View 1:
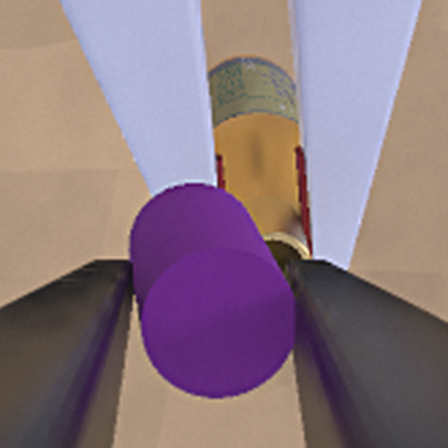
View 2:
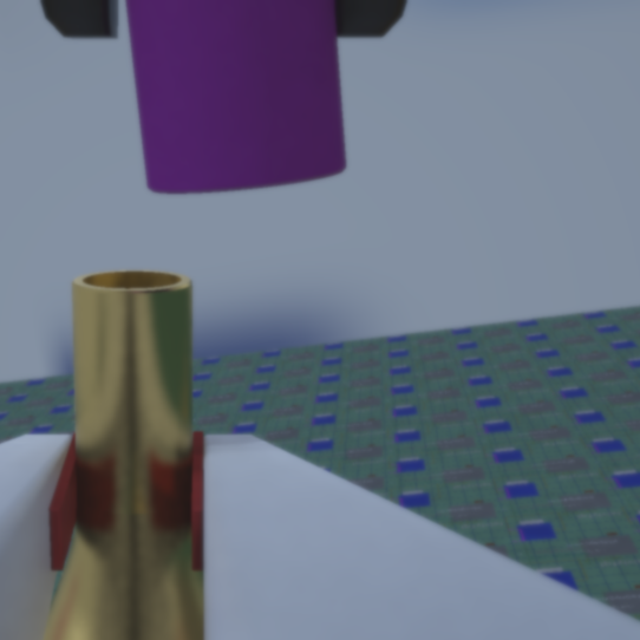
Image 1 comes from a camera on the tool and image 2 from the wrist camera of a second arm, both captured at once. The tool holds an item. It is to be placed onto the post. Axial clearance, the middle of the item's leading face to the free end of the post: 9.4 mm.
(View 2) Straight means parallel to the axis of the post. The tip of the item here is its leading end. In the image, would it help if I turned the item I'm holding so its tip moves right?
No
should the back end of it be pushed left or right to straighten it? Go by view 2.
right
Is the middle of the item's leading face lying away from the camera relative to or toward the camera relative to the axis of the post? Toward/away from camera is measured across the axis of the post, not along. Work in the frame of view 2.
toward
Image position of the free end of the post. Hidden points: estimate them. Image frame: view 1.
[272, 271]
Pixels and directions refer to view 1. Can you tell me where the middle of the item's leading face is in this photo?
[192, 245]
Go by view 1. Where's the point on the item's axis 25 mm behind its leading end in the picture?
[215, 310]
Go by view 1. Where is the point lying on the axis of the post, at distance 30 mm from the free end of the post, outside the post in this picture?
[286, 354]
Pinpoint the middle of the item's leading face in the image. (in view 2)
[246, 180]
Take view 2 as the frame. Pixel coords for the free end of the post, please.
[132, 279]
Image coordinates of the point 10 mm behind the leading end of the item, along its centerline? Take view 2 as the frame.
[234, 51]
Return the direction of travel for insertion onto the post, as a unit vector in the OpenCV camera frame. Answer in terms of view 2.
[0.00, 0.97, 0.24]
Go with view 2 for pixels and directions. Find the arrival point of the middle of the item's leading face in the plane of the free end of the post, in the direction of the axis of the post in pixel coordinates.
[245, 295]
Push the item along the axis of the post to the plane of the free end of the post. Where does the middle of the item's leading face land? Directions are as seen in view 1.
[193, 225]
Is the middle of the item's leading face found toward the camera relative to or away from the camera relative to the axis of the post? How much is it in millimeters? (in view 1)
toward, 7 mm
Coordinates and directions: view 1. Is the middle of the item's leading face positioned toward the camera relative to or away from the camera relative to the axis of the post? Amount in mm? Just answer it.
toward, 7 mm
